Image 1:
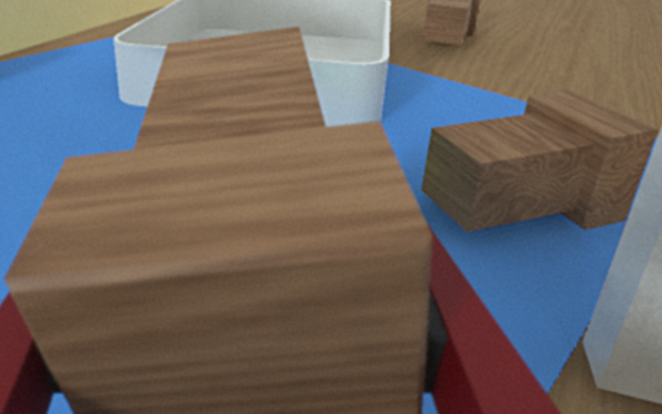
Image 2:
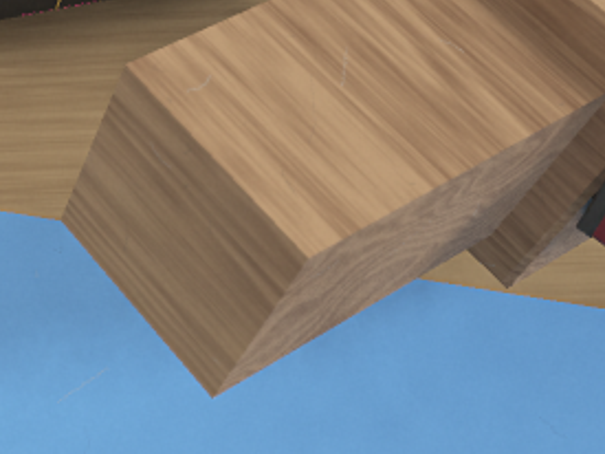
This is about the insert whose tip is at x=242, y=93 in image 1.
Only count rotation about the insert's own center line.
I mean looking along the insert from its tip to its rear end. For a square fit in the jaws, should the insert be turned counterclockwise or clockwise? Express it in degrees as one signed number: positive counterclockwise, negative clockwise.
7.9
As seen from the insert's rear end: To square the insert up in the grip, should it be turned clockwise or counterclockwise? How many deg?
Clockwise, 7.9°
